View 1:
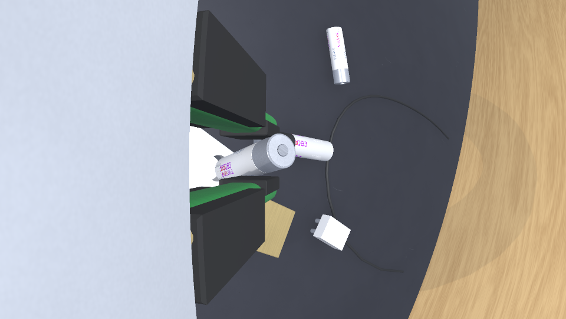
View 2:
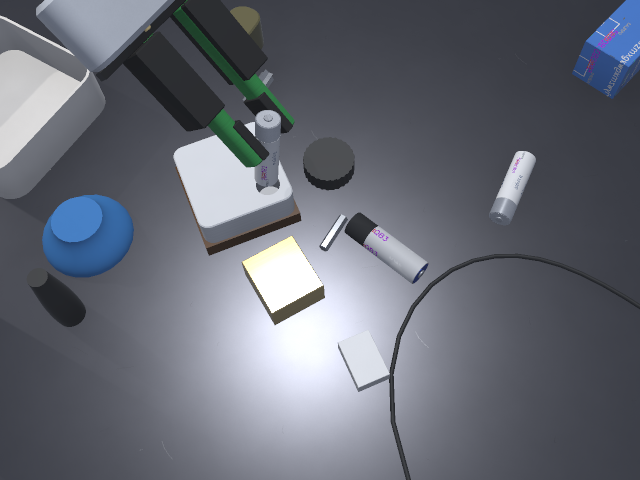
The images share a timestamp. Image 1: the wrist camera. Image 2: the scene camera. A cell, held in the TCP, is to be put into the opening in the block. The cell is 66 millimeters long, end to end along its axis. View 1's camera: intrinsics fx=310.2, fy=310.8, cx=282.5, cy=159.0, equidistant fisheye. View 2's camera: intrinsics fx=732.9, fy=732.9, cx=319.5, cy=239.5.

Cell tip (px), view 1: (227, 170)
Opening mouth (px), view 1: (218, 168)
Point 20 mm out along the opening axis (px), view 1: (230, 169)
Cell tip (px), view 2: (266, 177)
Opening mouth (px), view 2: (267, 184)
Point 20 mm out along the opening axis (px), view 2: (265, 171)
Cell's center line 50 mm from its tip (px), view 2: (267, 133)
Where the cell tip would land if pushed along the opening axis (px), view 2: (267, 186)
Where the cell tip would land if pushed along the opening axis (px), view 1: (219, 169)
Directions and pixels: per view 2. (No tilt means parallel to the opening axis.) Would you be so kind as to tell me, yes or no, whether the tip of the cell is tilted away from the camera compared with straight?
No
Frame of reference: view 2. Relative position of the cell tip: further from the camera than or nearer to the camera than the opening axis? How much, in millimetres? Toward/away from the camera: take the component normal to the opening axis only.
Nearer, 1 mm
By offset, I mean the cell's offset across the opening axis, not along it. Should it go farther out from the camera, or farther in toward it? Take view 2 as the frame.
Farther out from the camera, 1 mm.
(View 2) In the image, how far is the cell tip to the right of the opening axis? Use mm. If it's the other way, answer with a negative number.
0
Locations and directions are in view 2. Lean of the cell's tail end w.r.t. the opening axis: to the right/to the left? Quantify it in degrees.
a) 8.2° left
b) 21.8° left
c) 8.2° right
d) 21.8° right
c
